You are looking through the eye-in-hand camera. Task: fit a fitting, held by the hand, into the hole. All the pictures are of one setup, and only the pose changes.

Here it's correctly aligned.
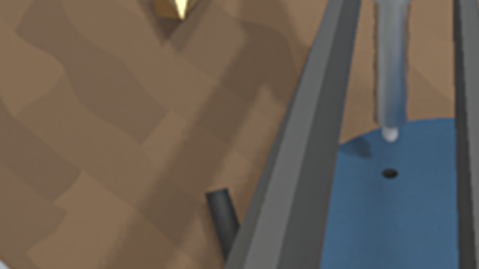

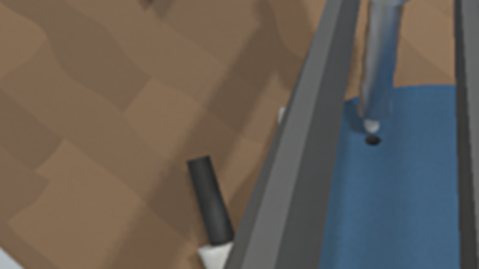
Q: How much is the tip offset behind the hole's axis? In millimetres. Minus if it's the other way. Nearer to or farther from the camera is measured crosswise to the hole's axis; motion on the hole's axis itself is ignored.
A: 3

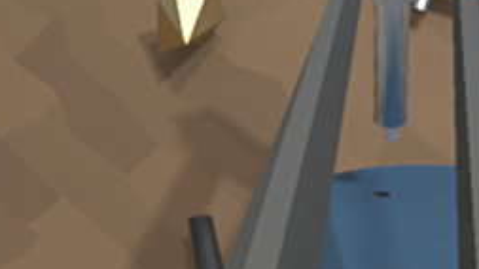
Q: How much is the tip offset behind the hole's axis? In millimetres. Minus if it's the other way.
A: 0

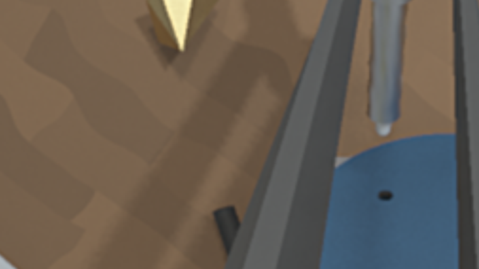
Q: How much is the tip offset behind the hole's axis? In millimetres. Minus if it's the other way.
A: -1

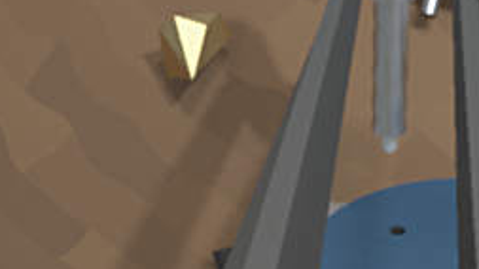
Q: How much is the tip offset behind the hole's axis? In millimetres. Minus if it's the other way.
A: -2

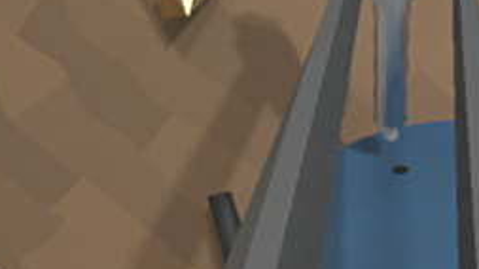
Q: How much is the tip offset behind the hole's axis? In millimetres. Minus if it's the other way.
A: 4

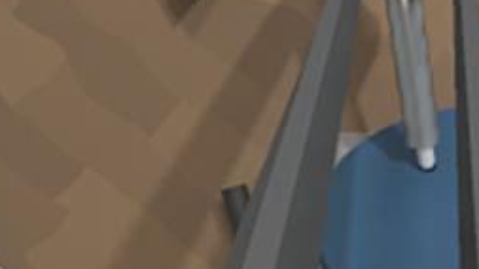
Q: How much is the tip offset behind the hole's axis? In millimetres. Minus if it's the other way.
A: -2
